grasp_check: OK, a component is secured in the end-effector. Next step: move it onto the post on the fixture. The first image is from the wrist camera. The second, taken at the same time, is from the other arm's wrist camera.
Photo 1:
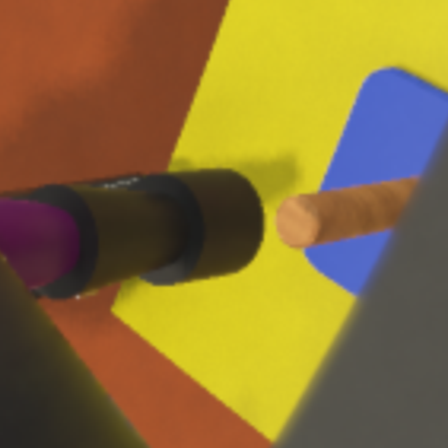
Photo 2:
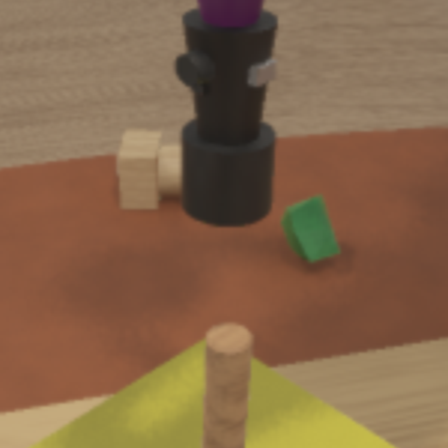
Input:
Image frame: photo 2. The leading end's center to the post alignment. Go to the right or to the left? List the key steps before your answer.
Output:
Leading end at [226, 205], post at [229, 335]
Gap along the axis ≈ 21.0 mm
Pushed straight on, it lands at [222, 318]
Its miss has a component of 7.9 px to the left
Scale that way ≈ 6.29 px/mm
Offset = 7.9 / 6.29 = 1.3 mm
Answer: Right
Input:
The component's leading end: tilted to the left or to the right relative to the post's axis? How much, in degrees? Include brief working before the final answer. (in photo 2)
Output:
Leading end at [226, 205]
20 mm back along its center line: [229, 79]
If it were straight, that would be at [230, 80]
The difference has a component of 1.1 px to the left
At about 7.35 px/mm, that's 1.1 / 7.35 = 0.1 mm
Its back end leans asin(0.1 / 20) = 0° that way
Answer: 0 degrees
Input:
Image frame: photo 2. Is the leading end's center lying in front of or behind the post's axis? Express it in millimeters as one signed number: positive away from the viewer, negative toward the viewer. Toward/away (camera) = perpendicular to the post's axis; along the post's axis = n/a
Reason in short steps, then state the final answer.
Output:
Photo 2: leading end at [226, 205], post at [229, 335]
Photo 1: leading end at [222, 221], post at [294, 222]
Let g be the gap along the axis, d the offset away from photo 2's camera, and s the offset to the right in photo 2
s ≈ -1.3 mm
In photo 2 it looks 19.2 mm out along the axis: 0.79 g + 0.62 d = 19.2
In photo 1 it looks 8.7 mm out along the axis: 0.58 g - 0.81 d - 0.07 s = 8.7
Solving: g = 20.9 mm, d = 4.3 mm
Answer: +4.3
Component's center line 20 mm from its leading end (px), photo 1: [112, 235]
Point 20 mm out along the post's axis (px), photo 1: [203, 237]
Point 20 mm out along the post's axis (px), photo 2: [234, 226]
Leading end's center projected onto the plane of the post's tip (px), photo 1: [317, 206]
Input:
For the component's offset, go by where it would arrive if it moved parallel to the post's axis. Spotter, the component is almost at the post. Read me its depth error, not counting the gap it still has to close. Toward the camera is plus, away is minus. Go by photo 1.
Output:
+4.2 mm
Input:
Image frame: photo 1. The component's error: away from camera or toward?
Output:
Toward the camera.
